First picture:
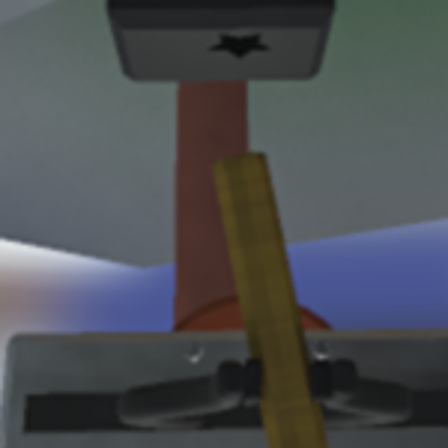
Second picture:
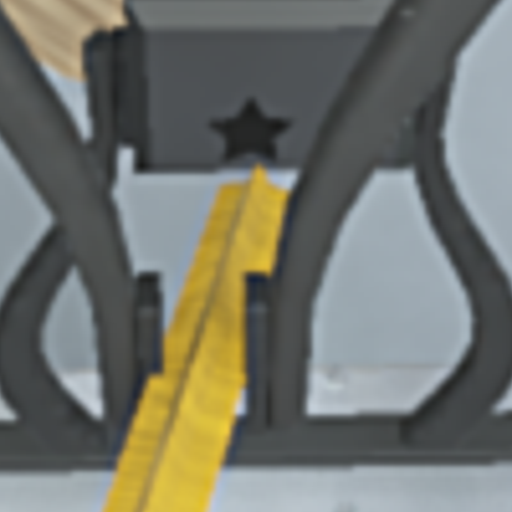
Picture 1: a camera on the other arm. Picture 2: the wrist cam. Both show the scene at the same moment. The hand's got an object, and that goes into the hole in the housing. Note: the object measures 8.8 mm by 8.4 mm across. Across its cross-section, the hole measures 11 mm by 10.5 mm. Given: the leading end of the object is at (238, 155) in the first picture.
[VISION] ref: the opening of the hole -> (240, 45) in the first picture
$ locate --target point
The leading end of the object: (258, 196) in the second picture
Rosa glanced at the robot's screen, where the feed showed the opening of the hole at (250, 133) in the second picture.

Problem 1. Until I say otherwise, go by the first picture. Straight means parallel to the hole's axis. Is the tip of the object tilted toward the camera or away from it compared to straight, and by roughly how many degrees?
Toward the camera, 13.4°
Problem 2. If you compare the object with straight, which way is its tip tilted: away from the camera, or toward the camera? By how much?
Toward the camera, 13.4 degrees
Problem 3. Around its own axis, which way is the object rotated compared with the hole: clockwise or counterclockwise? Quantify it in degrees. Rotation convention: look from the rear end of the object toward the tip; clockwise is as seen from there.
0.0°
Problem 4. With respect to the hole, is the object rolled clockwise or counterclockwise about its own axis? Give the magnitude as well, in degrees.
0.0°
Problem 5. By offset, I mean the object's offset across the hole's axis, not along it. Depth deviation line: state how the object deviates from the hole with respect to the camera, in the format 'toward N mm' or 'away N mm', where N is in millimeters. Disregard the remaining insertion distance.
away 5 mm
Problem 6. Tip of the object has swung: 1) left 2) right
1
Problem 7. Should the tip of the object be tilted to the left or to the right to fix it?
The tip should be tilted to the right.
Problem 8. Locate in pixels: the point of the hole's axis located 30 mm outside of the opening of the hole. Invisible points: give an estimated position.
(243, 233)
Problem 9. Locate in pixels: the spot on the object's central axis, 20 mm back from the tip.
(265, 285)
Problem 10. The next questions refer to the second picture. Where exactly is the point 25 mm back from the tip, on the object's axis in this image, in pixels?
(220, 318)
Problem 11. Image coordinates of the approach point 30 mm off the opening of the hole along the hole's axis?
(259, 312)
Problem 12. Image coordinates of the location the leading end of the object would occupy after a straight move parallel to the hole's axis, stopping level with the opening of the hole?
(253, 100)
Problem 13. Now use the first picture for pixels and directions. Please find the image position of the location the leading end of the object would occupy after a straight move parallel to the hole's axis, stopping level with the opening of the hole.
(237, 57)
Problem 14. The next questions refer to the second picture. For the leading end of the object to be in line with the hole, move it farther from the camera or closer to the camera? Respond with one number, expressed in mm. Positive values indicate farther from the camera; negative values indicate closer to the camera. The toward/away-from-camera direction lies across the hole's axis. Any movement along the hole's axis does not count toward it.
5
